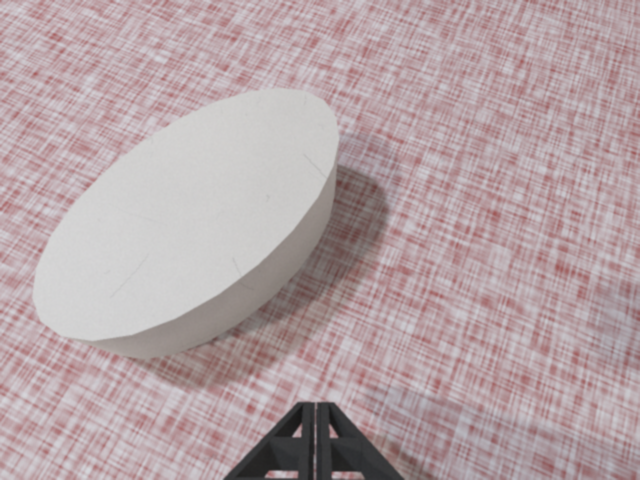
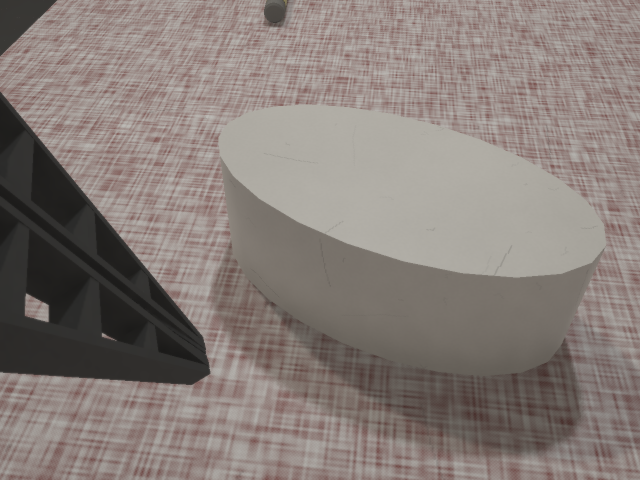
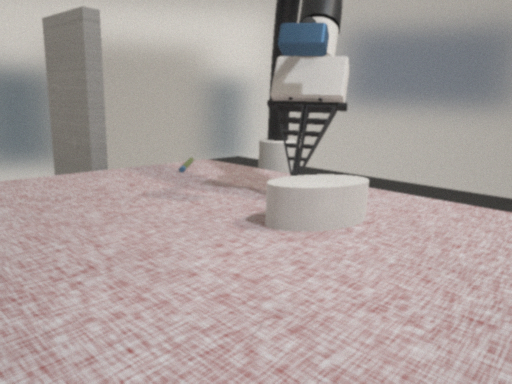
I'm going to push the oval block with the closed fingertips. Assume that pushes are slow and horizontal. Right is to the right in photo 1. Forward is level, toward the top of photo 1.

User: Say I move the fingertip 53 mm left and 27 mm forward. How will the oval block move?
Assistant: It slides, and turns clockwise by about 15° (seen from above).
